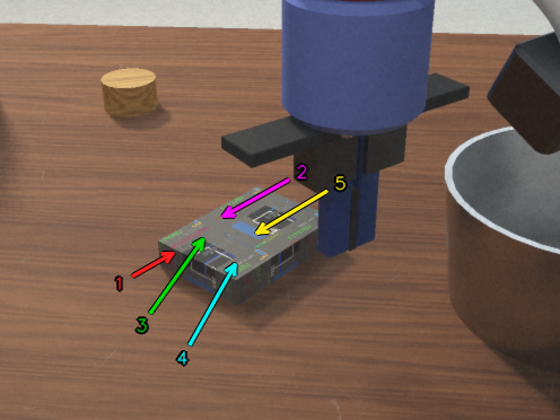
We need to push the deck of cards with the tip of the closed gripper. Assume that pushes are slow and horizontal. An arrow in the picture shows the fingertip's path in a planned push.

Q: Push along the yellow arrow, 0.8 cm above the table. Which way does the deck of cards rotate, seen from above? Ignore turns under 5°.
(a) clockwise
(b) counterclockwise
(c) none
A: c
